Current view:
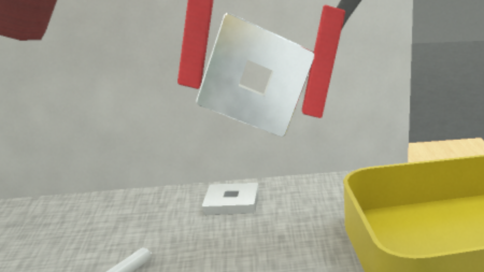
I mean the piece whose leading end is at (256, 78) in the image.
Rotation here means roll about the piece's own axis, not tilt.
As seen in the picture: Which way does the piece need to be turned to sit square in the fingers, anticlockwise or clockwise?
Anticlockwise

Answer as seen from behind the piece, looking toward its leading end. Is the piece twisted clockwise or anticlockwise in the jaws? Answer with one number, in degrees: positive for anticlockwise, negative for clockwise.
9

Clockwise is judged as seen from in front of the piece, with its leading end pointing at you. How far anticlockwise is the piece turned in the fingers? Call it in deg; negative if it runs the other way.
-9

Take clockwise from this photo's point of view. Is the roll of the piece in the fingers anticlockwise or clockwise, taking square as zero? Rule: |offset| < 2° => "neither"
Clockwise
